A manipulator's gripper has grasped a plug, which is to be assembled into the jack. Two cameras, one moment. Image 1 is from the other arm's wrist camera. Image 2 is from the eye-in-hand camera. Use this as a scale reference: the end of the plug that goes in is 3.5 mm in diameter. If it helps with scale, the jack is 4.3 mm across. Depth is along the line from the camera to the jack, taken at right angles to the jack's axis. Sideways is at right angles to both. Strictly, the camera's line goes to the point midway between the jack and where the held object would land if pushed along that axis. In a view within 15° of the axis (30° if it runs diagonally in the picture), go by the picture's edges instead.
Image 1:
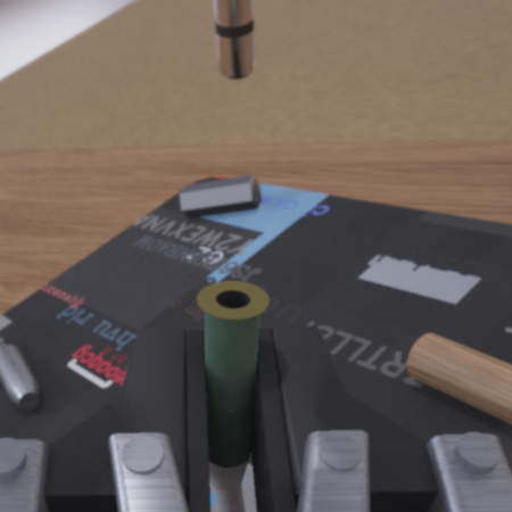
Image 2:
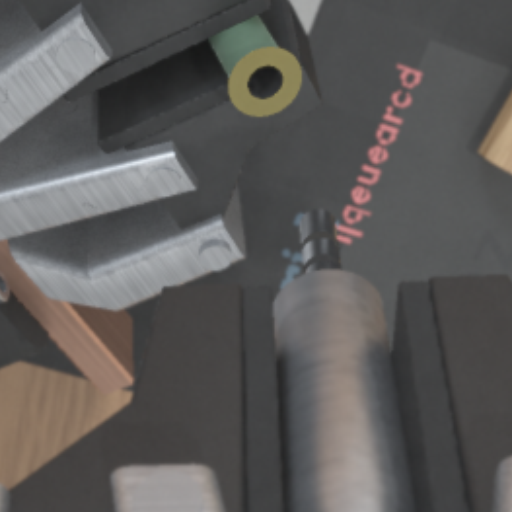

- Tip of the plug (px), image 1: x=237, y=73
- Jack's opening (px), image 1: x=233, y=299
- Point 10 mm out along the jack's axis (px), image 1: x=236, y=224
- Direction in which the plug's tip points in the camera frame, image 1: [0.12, 0.66, 0.74]
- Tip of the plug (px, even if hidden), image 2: x=317, y=220
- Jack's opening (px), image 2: x=265, y=82
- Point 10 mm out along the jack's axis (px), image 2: x=290, y=125
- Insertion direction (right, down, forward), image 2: [-0.25, -0.62, 0.75]
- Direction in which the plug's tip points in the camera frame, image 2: [0.00, -0.64, 0.77]
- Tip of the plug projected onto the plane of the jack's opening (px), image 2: x=244, y=88
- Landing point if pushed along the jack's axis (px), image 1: x=228, y=310
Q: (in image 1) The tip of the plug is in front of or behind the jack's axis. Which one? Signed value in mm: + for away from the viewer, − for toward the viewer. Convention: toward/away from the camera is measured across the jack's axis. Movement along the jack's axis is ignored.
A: -2.5
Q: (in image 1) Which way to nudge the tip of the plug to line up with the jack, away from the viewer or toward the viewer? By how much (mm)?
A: Away, 2.5 mm
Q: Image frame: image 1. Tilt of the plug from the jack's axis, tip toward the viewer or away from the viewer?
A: Away
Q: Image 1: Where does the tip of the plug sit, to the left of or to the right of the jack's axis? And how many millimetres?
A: Left, 0.5 mm
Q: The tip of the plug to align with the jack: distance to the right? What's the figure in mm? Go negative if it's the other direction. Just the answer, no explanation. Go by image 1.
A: 0.5
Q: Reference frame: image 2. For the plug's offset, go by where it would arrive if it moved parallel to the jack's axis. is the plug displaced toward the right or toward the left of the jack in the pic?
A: toward the left
